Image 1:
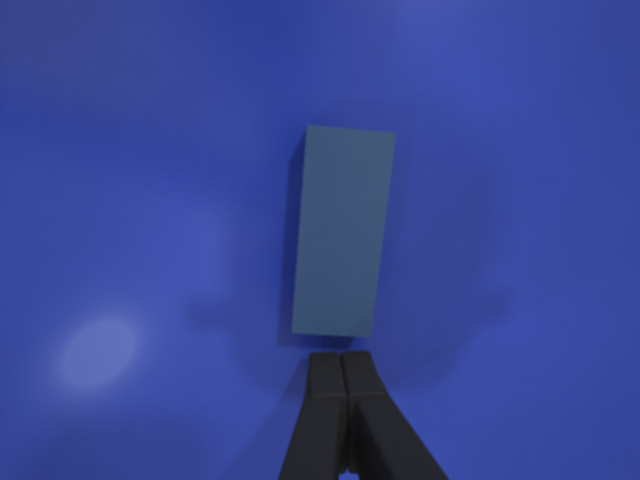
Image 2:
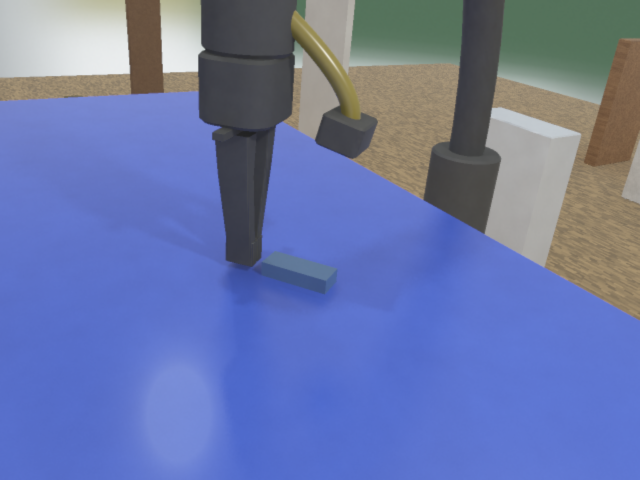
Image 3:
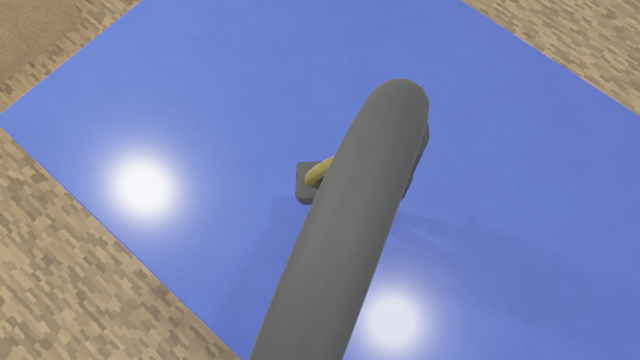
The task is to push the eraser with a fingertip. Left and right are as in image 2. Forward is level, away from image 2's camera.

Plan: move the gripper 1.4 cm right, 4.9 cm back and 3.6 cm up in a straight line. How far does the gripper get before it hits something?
All the way
